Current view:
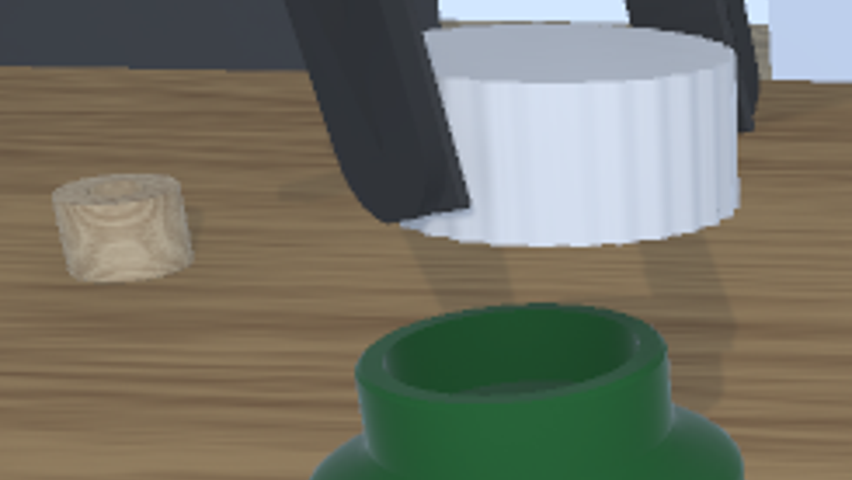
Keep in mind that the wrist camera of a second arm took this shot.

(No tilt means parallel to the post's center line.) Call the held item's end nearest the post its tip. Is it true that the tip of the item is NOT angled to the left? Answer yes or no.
no
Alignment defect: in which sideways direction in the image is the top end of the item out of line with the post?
Right
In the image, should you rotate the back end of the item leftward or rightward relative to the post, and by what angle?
Leftward, 3°
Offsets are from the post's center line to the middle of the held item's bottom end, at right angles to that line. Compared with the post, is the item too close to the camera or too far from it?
Too far
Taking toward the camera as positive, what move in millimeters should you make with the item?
12.0 mm
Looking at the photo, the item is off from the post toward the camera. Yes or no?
No
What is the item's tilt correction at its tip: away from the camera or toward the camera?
The tip needs 2° away from the camera.
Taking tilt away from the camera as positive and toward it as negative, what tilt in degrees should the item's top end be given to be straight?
-2°
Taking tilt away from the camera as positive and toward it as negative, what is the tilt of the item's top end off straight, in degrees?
+2°
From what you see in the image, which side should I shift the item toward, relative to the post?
The left
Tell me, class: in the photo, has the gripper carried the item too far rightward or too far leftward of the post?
It has carried it too far rightward.
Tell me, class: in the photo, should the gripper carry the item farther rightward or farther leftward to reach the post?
It should carry it farther leftward.
